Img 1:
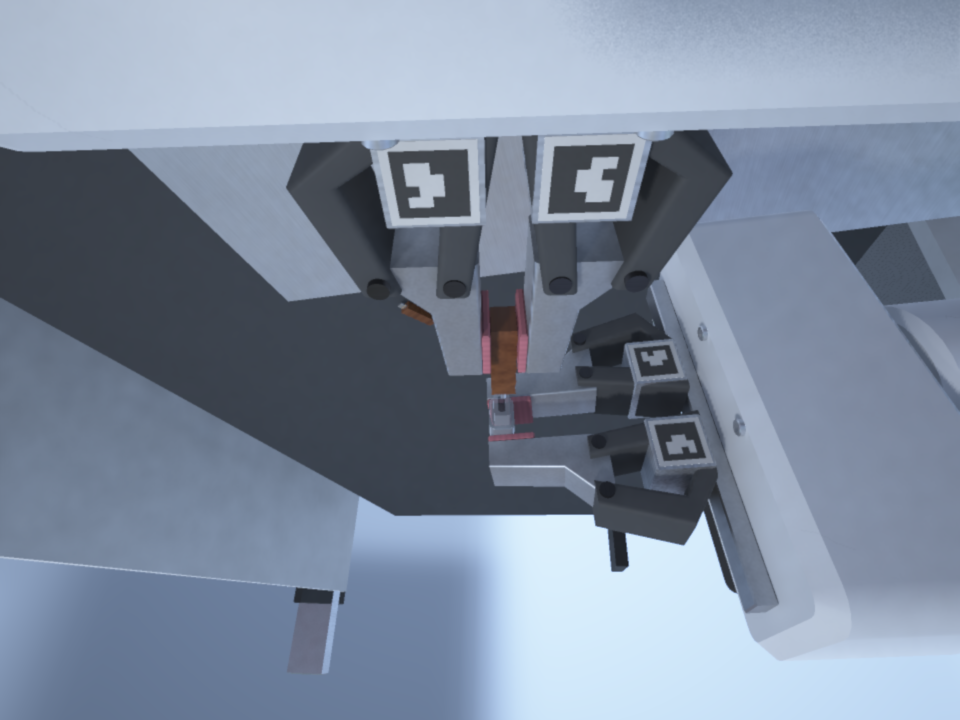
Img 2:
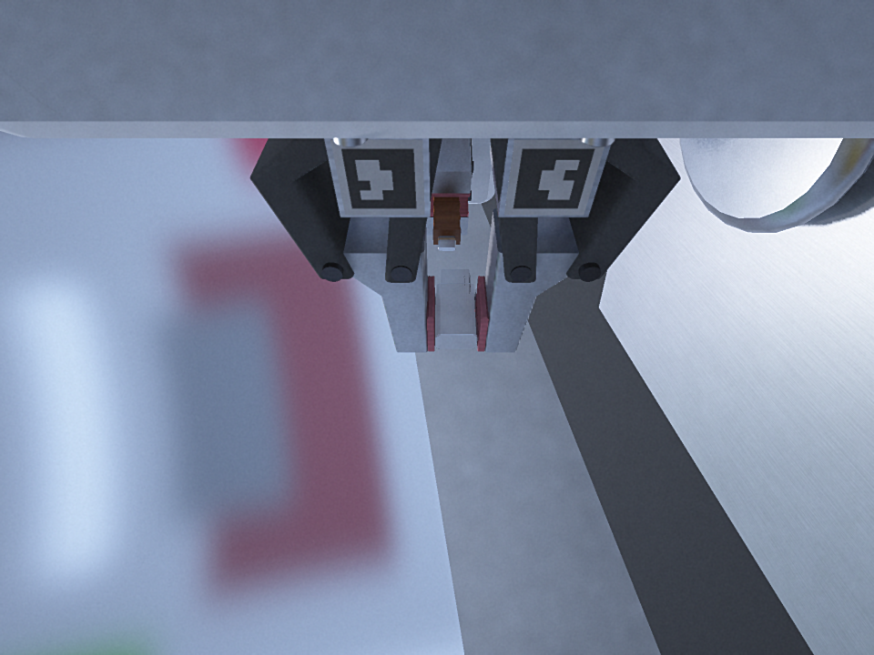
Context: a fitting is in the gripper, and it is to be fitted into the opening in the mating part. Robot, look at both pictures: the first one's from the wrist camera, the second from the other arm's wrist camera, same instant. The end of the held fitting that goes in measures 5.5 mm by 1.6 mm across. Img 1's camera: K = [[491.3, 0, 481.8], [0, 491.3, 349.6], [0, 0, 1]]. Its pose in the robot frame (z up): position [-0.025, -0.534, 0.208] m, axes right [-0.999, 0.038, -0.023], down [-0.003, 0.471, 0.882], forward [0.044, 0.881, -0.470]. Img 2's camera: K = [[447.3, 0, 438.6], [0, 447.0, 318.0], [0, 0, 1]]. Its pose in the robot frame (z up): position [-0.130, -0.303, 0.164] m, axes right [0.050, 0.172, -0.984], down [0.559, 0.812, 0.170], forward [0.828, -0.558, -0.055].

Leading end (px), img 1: (502, 391)
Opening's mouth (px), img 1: (501, 403)
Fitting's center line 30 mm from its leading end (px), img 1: (503, 324)
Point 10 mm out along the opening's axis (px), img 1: (502, 385)
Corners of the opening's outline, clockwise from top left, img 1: (497, 395), (504, 394), (505, 411), (498, 411)
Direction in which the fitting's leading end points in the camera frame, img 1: [0.03, 0.62, 0.79]
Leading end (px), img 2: (447, 249)
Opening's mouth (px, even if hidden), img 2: (454, 274)
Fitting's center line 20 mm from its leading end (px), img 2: (446, 205)
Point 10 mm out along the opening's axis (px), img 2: (454, 250)
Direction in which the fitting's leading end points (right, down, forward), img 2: [0.00, 0.83, -0.56]
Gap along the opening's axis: 10 mm
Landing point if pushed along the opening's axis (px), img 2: (447, 274)
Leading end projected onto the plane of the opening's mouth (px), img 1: (502, 409)
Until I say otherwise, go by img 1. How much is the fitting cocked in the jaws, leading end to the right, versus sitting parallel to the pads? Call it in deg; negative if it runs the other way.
0
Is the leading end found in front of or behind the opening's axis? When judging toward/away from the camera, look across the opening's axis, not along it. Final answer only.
In front
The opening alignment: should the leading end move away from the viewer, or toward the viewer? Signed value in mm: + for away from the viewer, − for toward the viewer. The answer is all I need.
2
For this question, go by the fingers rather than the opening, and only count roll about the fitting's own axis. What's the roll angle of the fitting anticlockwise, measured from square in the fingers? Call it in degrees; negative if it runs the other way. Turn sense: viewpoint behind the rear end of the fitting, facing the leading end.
0
